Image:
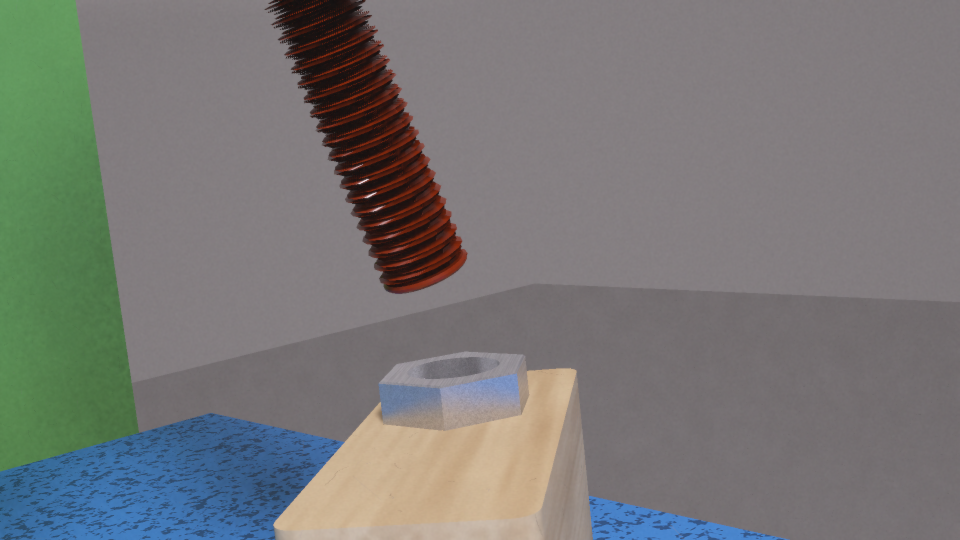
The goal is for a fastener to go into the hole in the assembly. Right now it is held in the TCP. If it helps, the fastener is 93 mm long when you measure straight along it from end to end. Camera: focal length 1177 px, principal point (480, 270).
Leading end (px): (426, 273)
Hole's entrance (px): (453, 367)
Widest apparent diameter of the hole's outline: 93 px
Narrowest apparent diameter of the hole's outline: 19 px
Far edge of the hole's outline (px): (452, 358)
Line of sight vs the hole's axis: 78 deg
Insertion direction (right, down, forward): [0.11, 0.99, 0.13]
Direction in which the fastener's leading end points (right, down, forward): [0.35, 0.88, 0.32]
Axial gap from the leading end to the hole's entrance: 21.2 mm
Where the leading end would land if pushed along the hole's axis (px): (437, 369)

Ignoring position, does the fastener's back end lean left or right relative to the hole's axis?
Left

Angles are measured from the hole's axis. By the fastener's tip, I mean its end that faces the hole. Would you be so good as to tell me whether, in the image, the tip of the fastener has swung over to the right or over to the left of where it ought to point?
It has swung 15° over to the right.

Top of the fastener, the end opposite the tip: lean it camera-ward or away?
Away

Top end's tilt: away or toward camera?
toward

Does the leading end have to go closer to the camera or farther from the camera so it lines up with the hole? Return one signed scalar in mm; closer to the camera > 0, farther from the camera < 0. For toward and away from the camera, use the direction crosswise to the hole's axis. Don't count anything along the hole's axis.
-0.1

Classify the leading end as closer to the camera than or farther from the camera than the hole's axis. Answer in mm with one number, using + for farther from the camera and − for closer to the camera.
-0.1
